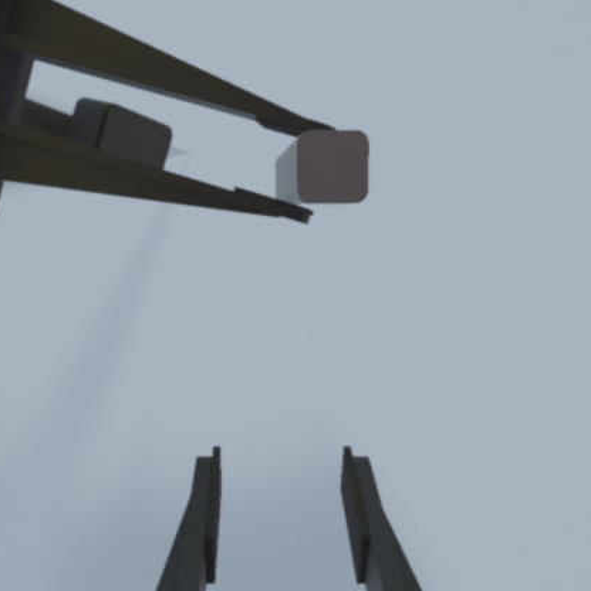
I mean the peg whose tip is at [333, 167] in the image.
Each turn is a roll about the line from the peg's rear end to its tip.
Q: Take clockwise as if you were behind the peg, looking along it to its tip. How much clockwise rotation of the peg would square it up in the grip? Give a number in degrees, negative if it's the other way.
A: -18
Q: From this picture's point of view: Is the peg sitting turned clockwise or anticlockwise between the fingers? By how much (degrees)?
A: Anticlockwise, 18°
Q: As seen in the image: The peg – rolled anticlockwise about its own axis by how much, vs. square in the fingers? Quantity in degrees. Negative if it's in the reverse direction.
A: 18
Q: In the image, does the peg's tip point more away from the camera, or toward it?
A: Toward
